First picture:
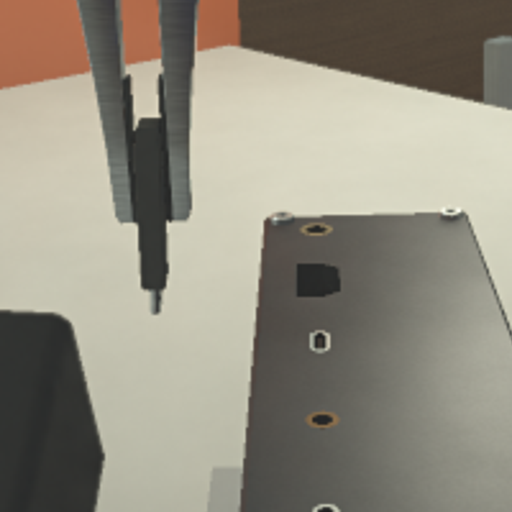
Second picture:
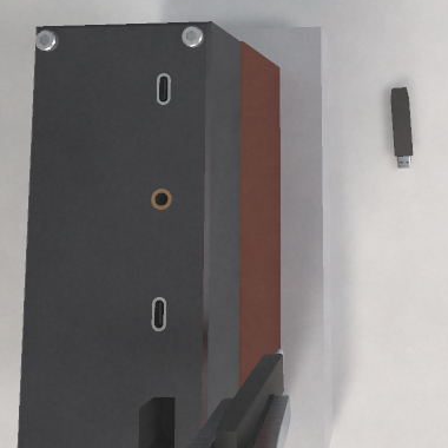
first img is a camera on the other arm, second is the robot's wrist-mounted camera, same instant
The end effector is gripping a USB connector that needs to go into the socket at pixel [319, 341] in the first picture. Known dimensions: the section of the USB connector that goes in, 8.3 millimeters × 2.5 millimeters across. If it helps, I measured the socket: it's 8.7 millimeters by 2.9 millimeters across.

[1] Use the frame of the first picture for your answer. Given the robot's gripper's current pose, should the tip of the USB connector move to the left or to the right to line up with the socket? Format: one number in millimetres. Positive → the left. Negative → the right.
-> -38

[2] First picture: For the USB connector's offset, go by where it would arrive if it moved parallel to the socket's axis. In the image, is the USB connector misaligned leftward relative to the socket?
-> Yes

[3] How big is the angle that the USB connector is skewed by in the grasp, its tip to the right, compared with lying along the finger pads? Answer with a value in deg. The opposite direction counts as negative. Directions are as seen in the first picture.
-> -2.1

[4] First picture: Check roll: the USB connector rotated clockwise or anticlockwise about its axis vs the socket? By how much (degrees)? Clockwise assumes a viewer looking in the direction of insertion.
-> Anticlockwise, 2.0°

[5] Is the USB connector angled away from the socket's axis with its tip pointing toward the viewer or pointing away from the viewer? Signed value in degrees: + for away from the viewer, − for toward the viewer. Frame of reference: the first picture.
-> 1.2

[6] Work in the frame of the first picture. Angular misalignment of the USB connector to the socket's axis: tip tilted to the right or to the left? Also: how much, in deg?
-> Left, 1.1°

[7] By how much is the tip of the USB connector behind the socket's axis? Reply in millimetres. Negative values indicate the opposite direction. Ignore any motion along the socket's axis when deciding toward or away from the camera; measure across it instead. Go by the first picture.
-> 17

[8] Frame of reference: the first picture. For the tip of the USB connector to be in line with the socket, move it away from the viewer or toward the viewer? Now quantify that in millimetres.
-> Toward, 17 mm
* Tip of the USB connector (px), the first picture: [156, 307]
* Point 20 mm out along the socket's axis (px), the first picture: [318, 261]
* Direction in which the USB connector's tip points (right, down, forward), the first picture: [-0.01, 0.99, 0.16]
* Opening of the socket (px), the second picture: [159, 314]
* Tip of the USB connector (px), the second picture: [279, 362]
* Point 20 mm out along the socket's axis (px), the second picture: [125, 338]
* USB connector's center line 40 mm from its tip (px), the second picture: [236, 435]
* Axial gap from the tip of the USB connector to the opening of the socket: 3 mm
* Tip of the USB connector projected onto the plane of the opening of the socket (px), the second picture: [281, 359]
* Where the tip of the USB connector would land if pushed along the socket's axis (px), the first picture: [157, 317]

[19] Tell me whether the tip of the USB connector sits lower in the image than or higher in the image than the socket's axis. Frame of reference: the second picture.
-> Lower

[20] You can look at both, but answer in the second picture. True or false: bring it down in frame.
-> False
